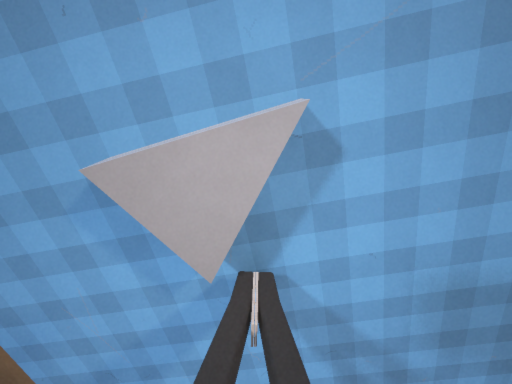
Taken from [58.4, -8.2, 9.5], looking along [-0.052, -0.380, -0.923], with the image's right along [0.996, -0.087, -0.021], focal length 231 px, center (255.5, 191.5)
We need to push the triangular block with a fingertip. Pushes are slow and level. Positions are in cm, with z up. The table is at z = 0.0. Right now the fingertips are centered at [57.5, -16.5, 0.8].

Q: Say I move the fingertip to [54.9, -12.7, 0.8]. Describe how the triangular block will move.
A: It slides, and turns clockwise by about 40° (seen from above).
